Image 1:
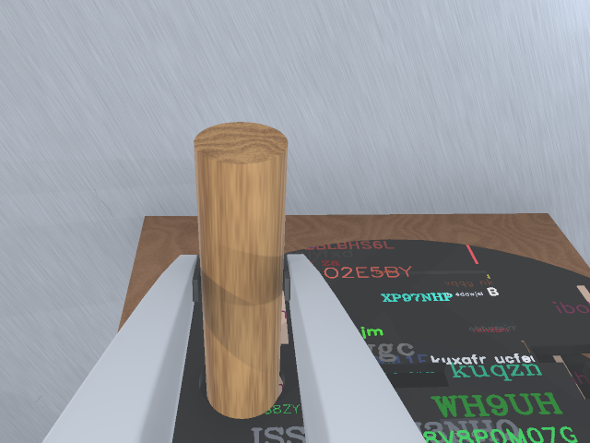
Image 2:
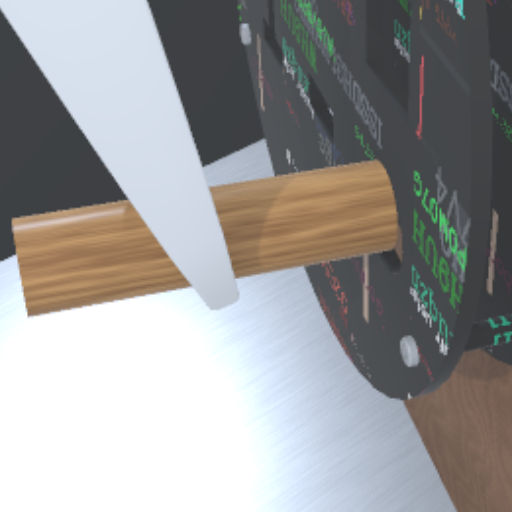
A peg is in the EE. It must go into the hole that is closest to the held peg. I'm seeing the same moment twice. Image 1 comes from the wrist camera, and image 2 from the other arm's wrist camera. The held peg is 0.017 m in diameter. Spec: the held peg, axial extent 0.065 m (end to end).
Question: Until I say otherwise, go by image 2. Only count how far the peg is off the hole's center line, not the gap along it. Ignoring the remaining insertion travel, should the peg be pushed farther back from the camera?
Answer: Yes.

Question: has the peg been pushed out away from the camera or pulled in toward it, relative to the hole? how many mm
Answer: pulled in toward the camera, 2 mm

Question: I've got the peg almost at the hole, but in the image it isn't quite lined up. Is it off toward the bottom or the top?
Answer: top

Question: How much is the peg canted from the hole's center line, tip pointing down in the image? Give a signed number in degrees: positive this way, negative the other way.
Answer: 1.0

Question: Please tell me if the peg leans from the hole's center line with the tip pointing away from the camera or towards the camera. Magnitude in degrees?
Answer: 0.7° away
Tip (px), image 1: [242, 389]
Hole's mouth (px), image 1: [241, 379]
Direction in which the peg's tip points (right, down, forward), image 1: [-0.04, 0.83, 0.55]
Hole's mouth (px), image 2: [384, 220]
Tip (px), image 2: [382, 205]
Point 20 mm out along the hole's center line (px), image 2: [280, 241]
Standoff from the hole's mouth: 0 mm
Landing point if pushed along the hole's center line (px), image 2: [384, 204]
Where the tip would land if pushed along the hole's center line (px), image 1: [242, 390]

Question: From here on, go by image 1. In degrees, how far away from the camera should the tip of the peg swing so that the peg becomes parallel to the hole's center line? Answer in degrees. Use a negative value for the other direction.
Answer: -1.2
